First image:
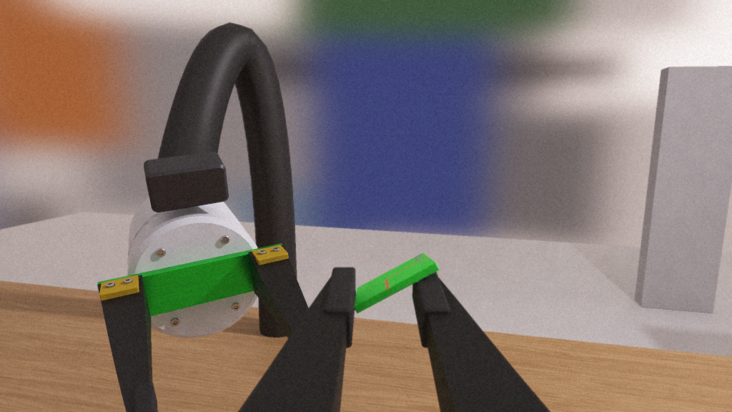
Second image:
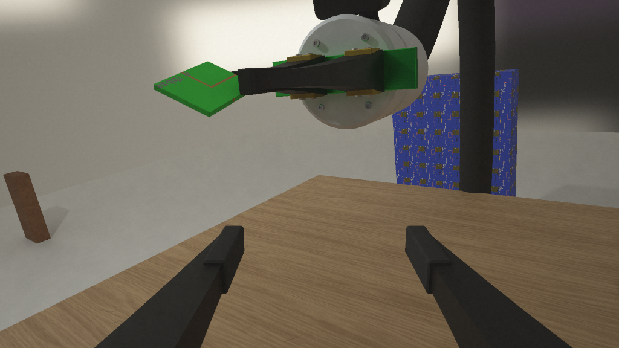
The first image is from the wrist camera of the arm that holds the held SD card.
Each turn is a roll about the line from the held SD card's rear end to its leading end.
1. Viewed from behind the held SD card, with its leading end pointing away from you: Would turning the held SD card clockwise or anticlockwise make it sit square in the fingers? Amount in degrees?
28° clockwise

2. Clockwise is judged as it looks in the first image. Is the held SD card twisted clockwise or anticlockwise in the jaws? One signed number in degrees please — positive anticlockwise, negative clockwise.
28

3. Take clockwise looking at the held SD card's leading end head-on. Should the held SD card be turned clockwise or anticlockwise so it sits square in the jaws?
anticlockwise
